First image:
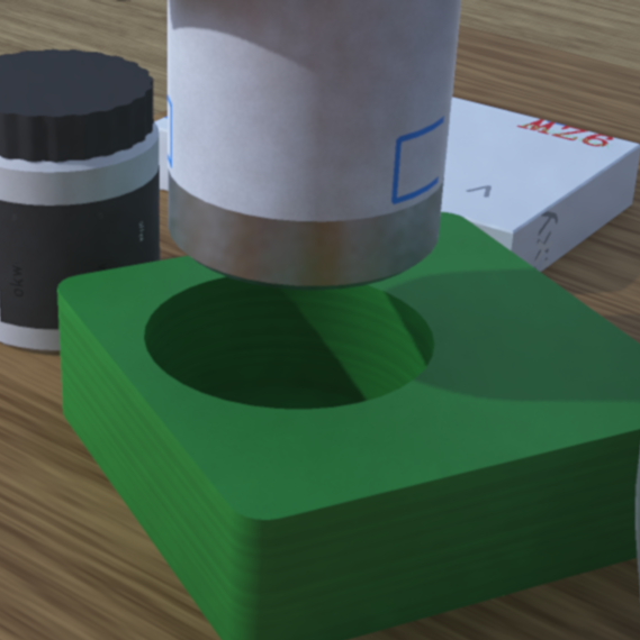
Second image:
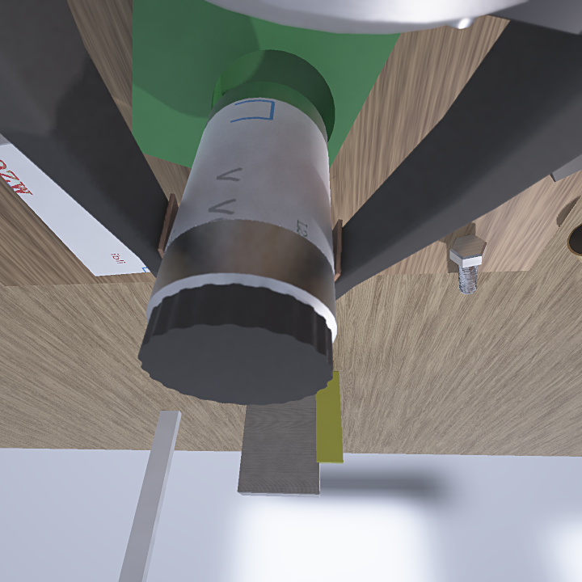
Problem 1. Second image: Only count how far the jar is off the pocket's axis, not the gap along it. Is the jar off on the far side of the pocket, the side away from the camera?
No

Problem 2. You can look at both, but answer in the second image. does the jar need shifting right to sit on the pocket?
yes

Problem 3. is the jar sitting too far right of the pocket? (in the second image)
no
